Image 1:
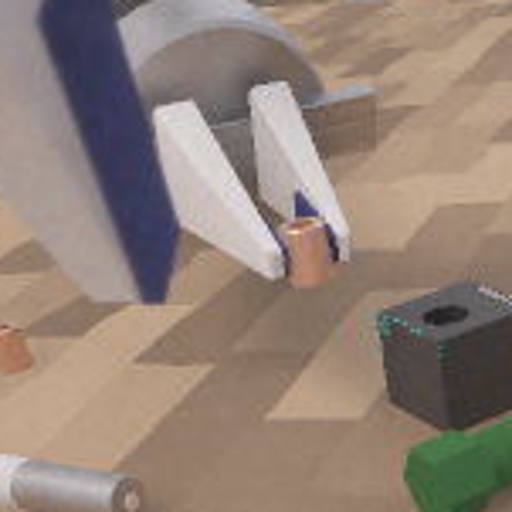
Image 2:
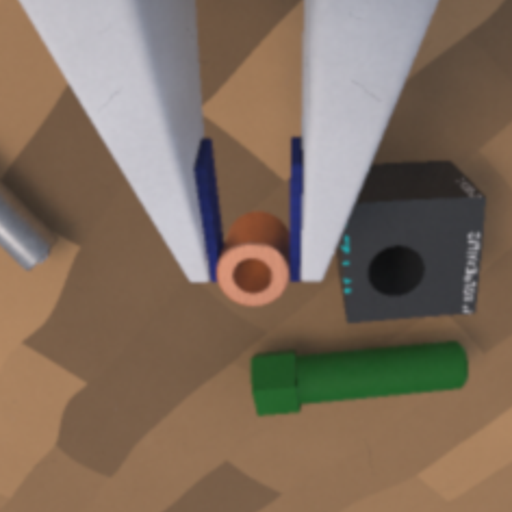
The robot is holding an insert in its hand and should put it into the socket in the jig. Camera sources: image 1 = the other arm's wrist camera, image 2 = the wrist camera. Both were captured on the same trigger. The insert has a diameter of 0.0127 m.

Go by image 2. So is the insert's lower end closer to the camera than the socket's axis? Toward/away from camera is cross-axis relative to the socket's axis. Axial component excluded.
Yes
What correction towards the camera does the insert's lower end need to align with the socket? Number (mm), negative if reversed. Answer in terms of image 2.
-22
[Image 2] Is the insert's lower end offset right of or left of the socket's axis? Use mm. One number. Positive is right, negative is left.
-29
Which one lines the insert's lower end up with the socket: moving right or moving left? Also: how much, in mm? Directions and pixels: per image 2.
Right, 29 mm
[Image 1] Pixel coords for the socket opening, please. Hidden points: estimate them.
[445, 315]
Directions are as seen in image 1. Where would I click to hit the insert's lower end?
[313, 278]
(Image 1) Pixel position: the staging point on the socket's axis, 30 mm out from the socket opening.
[432, 213]
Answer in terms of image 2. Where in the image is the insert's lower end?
[258, 240]
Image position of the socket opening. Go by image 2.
[396, 271]
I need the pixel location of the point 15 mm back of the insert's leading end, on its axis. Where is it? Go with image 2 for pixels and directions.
[252, 274]
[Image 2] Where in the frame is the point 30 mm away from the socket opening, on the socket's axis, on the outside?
[422, 344]
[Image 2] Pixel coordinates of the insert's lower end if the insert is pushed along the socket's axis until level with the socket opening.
[262, 211]
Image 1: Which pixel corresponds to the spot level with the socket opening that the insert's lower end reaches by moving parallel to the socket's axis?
[323, 330]
